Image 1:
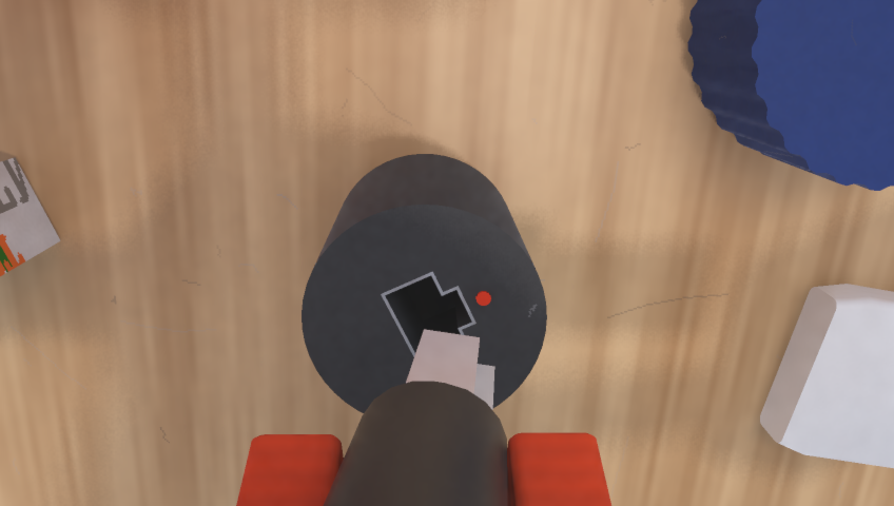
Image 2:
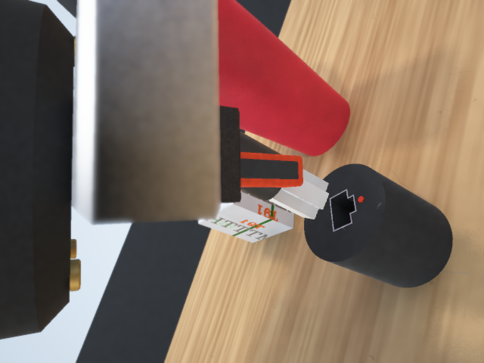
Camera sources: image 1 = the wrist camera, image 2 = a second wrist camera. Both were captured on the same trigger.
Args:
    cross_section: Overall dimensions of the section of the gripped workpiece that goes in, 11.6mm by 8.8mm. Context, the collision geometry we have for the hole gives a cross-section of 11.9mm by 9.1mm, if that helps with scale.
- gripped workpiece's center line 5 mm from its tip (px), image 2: [302, 194]
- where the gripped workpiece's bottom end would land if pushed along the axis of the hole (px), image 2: [344, 214]
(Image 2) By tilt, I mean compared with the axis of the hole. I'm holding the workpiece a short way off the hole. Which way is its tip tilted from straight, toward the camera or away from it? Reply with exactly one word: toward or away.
toward
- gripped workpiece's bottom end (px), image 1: [446, 377]
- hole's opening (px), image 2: [340, 210]
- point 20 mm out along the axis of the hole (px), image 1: [427, 401]
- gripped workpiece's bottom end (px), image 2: [316, 201]
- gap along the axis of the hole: 13 mm
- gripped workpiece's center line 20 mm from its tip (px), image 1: [425, 474]
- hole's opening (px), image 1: [426, 321]
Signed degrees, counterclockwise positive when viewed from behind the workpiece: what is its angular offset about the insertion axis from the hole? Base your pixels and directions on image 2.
-31
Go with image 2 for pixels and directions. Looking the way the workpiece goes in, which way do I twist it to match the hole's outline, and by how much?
Counterclockwise, 31°
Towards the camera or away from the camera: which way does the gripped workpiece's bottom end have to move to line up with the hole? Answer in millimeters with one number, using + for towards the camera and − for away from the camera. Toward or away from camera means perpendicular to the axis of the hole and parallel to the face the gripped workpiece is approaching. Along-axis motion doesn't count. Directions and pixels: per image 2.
-3
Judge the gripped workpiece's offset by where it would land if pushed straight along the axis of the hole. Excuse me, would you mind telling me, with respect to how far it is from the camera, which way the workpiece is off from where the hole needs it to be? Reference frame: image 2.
Too near the camera
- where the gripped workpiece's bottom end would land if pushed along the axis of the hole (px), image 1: [443, 331]
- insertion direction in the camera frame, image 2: [0.83, 0.37, 0.43]
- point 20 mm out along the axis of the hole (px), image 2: [293, 188]
